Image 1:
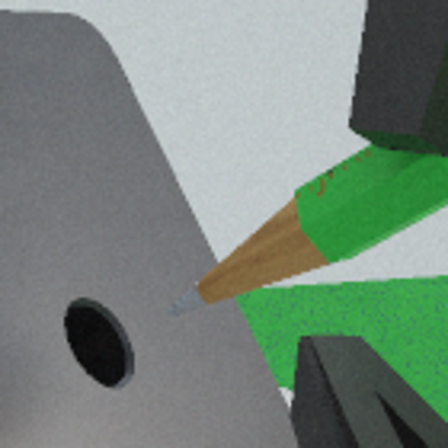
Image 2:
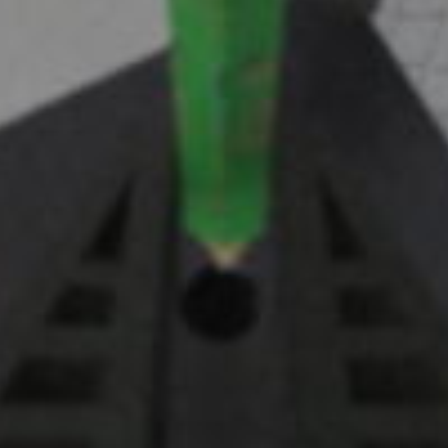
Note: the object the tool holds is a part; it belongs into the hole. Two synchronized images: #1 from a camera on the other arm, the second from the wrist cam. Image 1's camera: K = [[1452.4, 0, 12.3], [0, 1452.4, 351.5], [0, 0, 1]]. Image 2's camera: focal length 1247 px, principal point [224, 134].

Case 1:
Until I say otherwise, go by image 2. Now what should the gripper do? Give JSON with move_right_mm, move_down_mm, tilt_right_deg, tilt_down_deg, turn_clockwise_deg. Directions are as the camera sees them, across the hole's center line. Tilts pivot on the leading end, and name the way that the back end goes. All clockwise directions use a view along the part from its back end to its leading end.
{"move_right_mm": -0.7, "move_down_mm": 1.8, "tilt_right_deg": 0, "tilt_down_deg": 0, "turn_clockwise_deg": 0}
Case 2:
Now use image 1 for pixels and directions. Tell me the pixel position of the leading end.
[169, 313]
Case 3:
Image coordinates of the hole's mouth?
[100, 342]
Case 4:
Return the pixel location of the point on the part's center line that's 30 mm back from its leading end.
[407, 176]
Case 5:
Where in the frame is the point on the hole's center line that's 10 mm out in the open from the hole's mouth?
[166, 304]
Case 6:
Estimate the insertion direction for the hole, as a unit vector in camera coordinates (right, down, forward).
[-0.67, 0.41, 0.61]
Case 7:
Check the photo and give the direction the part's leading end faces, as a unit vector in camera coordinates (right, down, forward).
[-0.67, 0.41, 0.61]
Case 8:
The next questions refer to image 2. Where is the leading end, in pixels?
[225, 263]
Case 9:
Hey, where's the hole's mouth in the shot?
[220, 300]
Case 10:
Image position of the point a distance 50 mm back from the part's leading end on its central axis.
[226, 94]
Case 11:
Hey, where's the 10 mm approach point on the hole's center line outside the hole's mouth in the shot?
[219, 279]
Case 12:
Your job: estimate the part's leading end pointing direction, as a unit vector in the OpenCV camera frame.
[0.00, 0.38, 0.93]
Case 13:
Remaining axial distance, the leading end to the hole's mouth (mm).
10.8 mm
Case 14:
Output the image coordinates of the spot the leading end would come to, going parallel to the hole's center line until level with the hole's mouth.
[225, 287]
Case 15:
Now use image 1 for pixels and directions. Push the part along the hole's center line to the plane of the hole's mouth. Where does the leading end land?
[97, 354]
